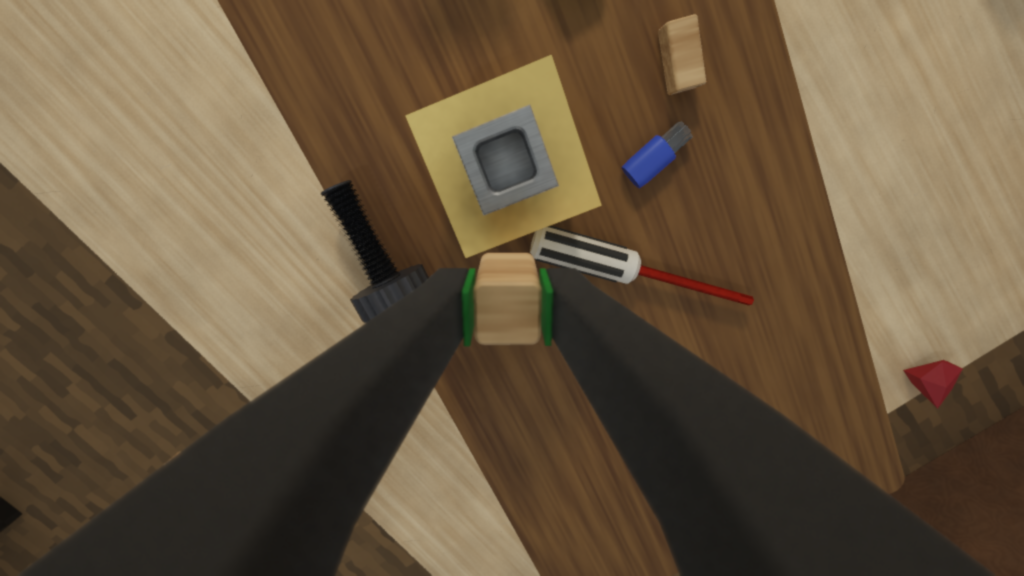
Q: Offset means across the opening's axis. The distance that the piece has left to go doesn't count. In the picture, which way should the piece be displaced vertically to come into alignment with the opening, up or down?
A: Up
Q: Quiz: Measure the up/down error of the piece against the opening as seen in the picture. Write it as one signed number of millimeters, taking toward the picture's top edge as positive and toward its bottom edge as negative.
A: -38.5 mm
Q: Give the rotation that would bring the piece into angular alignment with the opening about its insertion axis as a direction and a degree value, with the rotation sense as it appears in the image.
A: anticlockwise 21 deg
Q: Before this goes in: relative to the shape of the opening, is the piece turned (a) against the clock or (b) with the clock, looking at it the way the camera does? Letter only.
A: b
